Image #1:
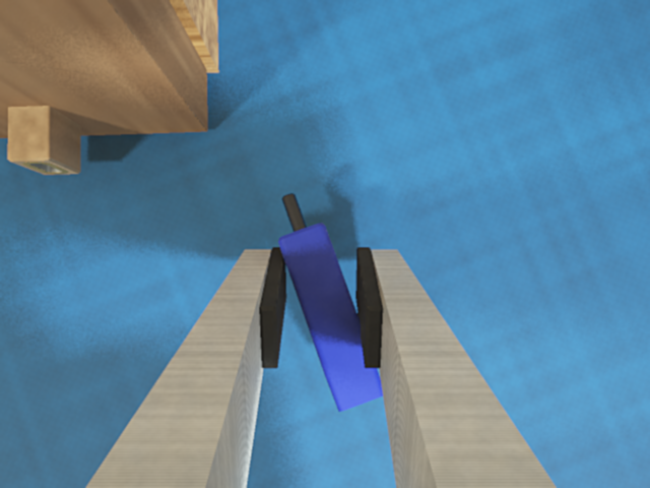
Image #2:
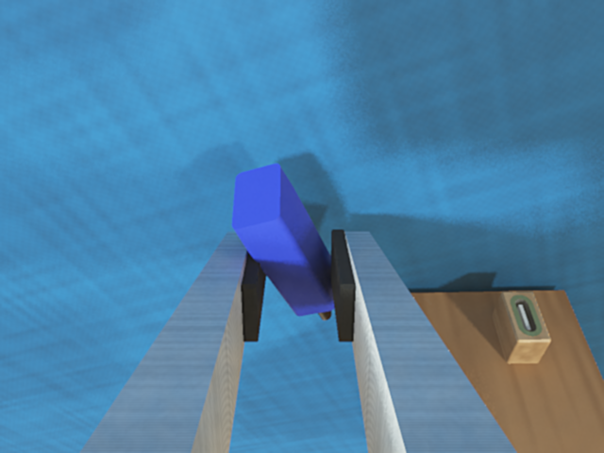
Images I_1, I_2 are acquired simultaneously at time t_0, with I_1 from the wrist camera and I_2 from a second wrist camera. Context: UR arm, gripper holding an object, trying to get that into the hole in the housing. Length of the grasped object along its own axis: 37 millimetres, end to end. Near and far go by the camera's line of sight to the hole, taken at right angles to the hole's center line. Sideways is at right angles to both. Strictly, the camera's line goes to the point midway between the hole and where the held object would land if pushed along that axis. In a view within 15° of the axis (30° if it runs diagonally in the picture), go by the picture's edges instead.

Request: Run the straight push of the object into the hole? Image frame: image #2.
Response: Not yet. Swing the object's rear end 15° right and 12° to the far side, pivoting on its leading end. Move the object 40.9 mm right and 16.8 mm to the far side. Then guide it straight in.

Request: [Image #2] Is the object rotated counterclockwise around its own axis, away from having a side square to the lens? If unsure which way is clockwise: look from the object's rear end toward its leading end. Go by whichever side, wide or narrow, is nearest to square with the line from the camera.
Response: No
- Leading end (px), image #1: (289,199)
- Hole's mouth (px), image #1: (46,168)
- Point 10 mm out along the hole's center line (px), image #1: (46,222)
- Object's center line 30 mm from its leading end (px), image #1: (346,360)
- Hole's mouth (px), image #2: (525,315)
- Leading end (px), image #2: (325,303)
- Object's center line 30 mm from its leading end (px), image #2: (272,220)
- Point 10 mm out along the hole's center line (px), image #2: (539,287)
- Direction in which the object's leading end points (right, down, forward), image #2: [0.34, 0.59, 0.74]
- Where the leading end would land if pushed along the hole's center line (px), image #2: (325,322)
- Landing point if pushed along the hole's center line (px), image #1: (288,159)

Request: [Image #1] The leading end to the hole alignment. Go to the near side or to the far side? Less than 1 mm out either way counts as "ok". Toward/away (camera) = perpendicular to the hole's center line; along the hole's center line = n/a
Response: Far side

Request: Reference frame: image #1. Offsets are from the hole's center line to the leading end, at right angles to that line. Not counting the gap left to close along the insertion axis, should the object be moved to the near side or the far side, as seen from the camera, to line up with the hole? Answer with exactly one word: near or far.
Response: far
